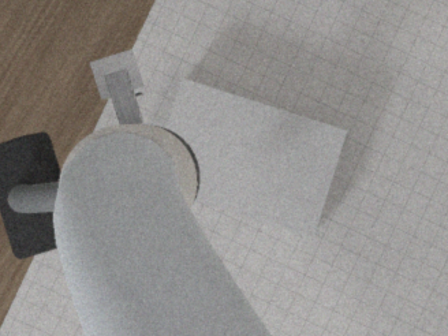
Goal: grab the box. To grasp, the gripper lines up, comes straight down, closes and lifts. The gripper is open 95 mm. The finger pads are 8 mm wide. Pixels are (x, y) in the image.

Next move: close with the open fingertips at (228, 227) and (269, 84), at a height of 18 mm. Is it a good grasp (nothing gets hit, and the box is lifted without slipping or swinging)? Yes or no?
Yes
